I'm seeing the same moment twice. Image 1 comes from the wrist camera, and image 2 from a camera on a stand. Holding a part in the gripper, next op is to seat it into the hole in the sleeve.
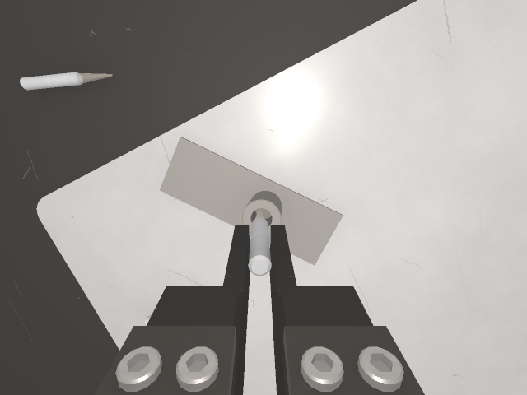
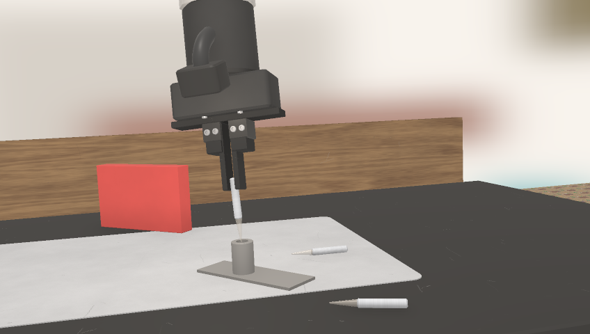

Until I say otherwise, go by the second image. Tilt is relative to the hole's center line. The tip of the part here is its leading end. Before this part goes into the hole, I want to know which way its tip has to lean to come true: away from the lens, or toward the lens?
Away from the lens

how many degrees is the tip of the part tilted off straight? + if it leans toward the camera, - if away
+5°

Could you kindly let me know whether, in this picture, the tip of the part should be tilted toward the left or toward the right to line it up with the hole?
The tip should be tilted toward the left.

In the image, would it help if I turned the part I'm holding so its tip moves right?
No

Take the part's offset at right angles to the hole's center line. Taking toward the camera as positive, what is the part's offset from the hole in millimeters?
4.8 mm

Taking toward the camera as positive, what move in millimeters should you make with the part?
-4.8 mm
